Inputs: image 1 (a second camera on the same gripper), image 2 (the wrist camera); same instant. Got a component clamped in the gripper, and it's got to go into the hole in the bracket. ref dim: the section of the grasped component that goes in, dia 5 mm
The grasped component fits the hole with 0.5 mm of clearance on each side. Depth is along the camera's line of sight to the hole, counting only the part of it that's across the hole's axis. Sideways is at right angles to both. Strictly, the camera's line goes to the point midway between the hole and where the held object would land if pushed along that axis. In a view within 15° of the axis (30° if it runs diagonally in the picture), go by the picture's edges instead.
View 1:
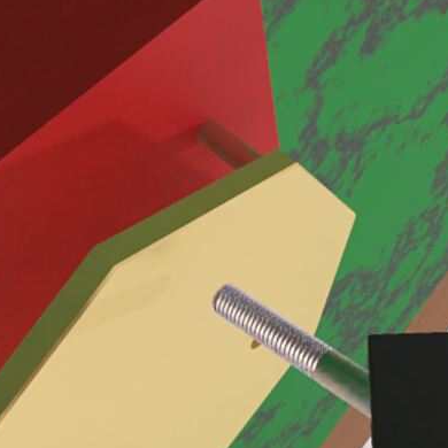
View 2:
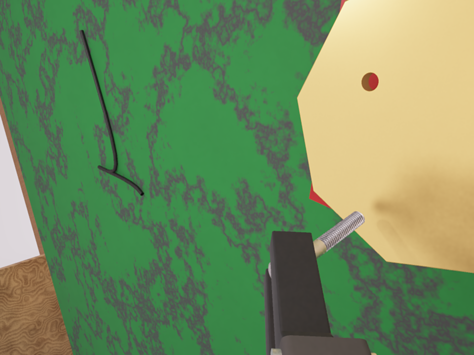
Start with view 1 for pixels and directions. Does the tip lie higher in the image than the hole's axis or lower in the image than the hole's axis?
Higher
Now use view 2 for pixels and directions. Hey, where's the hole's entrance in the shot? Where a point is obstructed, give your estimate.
[369, 81]
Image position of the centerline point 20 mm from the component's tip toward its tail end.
[320, 246]
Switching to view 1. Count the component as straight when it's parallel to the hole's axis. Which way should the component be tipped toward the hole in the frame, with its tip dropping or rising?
rising
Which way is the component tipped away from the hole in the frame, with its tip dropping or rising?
dropping
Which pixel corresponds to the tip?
[222, 297]
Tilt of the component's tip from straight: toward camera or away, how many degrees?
Away, 12°
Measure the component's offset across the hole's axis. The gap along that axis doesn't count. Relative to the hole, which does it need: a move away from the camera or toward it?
away
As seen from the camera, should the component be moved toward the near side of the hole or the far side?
far
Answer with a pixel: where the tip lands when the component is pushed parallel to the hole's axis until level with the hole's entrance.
[190, 269]
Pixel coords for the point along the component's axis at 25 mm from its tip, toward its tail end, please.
[355, 385]
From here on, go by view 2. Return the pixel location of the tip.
[358, 217]
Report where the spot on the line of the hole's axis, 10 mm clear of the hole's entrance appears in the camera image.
[353, 83]
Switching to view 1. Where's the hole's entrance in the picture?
[261, 337]
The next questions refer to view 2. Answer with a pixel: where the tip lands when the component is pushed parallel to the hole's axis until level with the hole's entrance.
[369, 211]
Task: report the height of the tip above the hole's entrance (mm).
6.9 mm
